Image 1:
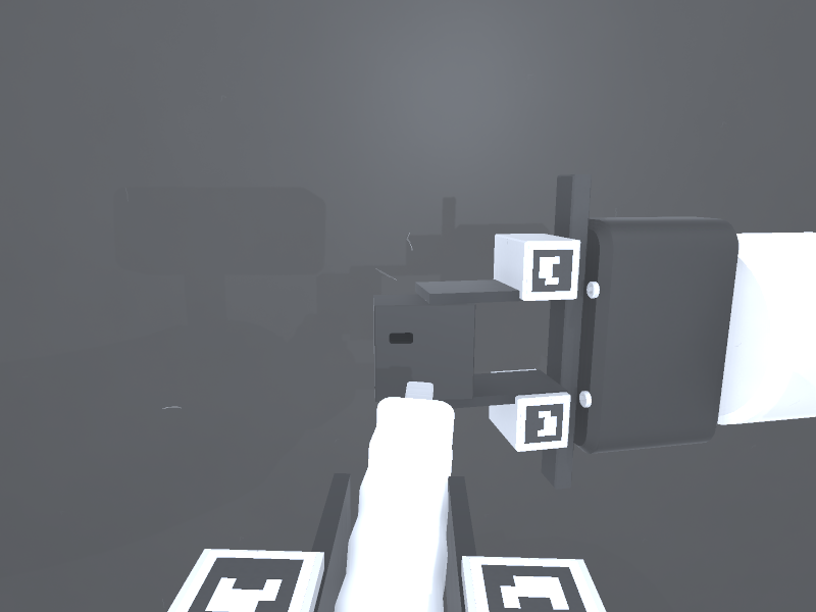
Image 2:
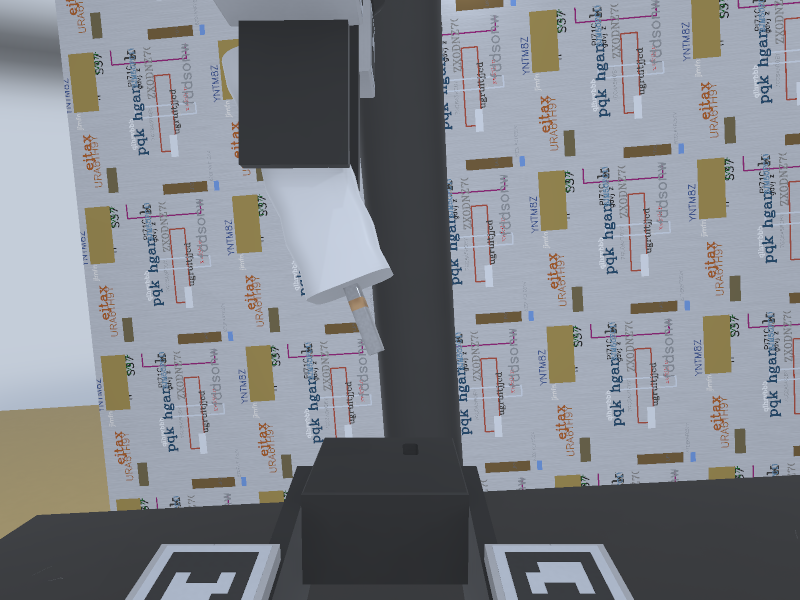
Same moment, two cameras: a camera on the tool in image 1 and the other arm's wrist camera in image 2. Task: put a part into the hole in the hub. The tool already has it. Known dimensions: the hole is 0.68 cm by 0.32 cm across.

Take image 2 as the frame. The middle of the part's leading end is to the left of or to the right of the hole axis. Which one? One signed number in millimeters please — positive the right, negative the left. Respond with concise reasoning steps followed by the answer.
Tip at [376, 352], hole at [410, 449]
Gap along the axis ≈ 20.9 mm
Pushed straight in, it lands at [377, 455]
Its miss has a component of 33.3 px to the left
Scale that way ≈ 4.89 px/mm
Offset = 33.3 / 4.89 = 6.8 mm
Answer: -6.8

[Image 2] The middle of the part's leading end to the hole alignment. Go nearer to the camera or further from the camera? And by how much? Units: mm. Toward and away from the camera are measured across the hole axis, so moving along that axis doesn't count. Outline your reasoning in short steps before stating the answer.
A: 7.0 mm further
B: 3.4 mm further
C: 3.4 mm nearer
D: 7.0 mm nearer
Image 2: tip at [376, 352], hole at [410, 449]
Image 1: tip at [420, 386], hole at [401, 338]
Let g be the gap along the axis, d the offset away from image 2's camera, and s the offset to the right in image 2
s ≈ -6.8 mm
In image 2 it looks 18.4 mm out along the axis: 0.94 g + 0.34 d + 0.01 s = 18.4
In image 1 it looks 1.9 mm across the axis (right is positive): -0.98 d + 0.21 s = 1.9
Solving: g = 20.9 mm, d = -3.4 mm
Answer: B

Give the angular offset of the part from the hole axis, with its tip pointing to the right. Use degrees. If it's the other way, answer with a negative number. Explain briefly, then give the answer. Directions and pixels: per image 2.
Tip at [376, 352]
30 mm back along its center line: [324, 214]
If it were straight, that would be at [376, 199]
The difference has a component of 54.3 px to the left
At about 5.05 px/mm, that's 54.3 / 5.05 = 10.8 mm
Its rear end leans asin(10.8 / 30) = 21° that way, so its tip points to the right
Answer: 21

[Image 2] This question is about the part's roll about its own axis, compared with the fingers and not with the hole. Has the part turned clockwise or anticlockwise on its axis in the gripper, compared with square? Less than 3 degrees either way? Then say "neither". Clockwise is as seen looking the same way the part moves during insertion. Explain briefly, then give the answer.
Across its tip, its midline runs from [369, 355] to [383, 350]
Square in the fingers, that would run from [369, 355] to [383, 350]
So it's rolled about 0°
Answer: neither

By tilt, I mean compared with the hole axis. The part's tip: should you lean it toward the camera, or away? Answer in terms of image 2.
away

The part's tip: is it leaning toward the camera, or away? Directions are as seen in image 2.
toward
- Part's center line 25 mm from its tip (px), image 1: [410, 464]
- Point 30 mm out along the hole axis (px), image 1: [409, 372]
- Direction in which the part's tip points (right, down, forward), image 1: [0.10, -0.54, 0.83]
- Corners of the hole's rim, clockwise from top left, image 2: [402, 443], [417, 443], [418, 455], [402, 455]
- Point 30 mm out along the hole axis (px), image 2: [410, 305]
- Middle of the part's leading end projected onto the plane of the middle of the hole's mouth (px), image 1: [413, 361]

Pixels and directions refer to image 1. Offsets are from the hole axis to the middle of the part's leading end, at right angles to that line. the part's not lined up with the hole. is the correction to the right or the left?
to the left
